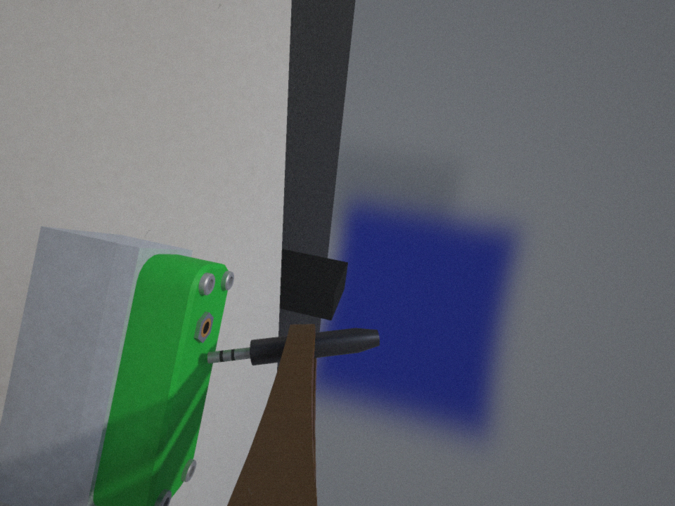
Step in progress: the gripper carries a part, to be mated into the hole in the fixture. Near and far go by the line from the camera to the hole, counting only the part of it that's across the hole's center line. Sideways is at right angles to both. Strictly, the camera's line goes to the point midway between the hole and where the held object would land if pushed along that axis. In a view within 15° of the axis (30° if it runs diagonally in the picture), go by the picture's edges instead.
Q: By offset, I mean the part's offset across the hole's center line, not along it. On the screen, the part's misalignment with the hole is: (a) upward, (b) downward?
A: (b) downward

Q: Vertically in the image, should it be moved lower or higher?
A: Higher

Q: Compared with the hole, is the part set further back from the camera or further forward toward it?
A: Further back

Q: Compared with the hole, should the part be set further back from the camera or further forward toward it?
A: Further forward

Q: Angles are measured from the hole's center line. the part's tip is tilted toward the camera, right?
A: yes

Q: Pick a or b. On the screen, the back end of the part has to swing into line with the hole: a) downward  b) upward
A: a

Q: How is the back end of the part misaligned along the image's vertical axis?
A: Tilted up
